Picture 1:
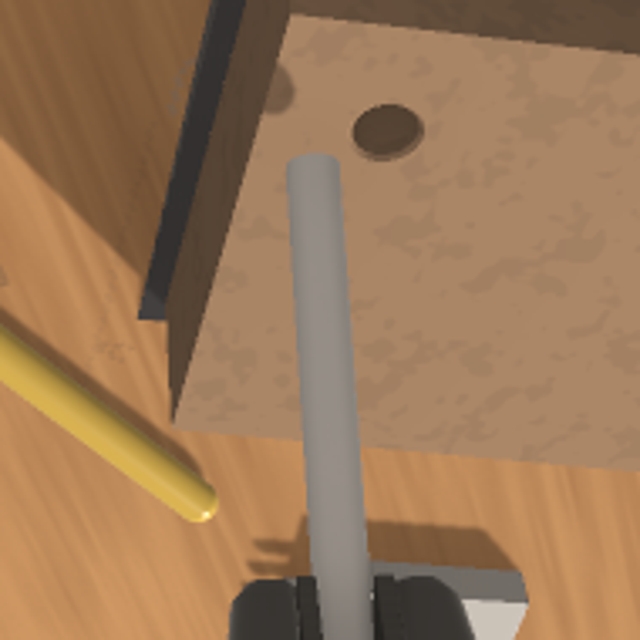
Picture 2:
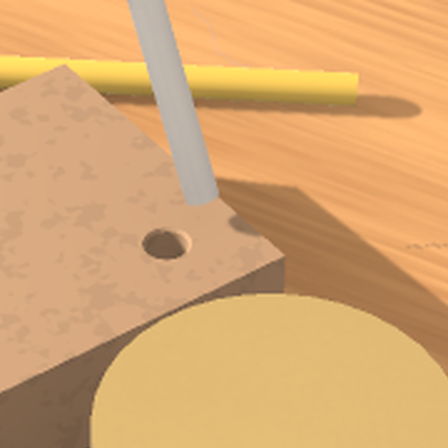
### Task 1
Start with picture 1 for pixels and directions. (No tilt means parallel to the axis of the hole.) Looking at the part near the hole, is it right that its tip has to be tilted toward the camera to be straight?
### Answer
No
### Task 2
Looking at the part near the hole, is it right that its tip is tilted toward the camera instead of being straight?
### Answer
Yes
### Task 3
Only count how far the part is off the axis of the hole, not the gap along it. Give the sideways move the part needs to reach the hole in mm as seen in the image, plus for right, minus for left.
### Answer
+6 mm
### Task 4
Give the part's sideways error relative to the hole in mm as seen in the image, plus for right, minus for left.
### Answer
-6 mm
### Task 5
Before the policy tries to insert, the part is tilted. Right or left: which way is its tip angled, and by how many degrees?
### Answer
Right, 3 degrees
